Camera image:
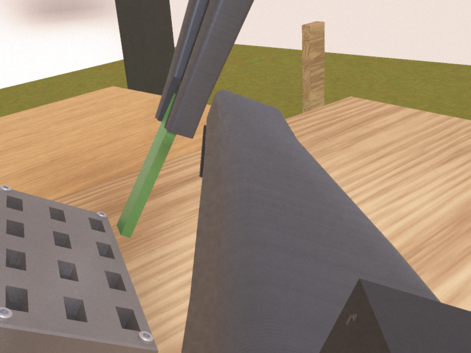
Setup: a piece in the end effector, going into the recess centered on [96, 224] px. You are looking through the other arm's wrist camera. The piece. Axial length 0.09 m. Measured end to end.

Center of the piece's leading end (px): (123, 231)
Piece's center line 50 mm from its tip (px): (155, 158)
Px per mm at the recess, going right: 1.7
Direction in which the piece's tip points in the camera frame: [-0.42, 0.89, 0.18]
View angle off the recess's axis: 69 degrees
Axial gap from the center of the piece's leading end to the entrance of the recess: 0 mm
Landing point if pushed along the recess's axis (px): (123, 231)
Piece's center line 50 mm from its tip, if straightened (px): (155, 158)
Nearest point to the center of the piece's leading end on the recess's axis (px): (96, 224)
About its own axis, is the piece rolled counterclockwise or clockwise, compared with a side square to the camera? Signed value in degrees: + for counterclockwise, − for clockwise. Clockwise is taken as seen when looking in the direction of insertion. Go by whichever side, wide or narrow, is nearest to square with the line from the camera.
+20
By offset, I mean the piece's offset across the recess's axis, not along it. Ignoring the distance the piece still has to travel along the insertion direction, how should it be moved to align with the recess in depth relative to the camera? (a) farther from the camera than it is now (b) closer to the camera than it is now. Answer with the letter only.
b
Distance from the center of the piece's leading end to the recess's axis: 17 mm
